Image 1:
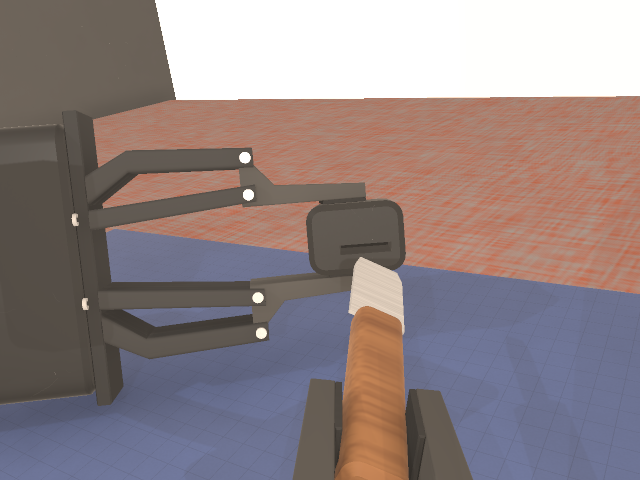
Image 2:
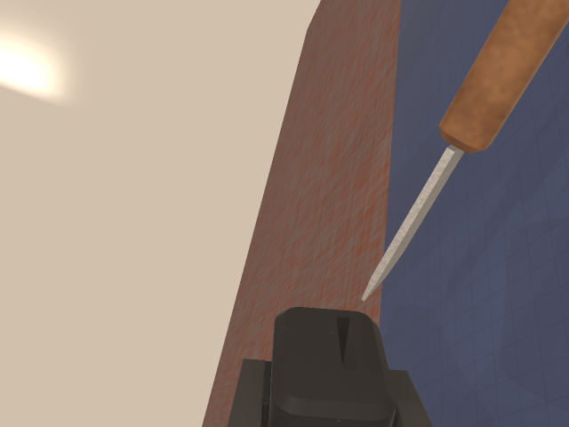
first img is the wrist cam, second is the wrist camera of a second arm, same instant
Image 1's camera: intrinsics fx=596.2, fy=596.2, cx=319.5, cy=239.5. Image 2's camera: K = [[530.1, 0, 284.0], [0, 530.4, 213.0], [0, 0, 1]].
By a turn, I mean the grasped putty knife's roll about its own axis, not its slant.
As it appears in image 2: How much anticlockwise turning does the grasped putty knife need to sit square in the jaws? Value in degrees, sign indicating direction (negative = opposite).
18.3
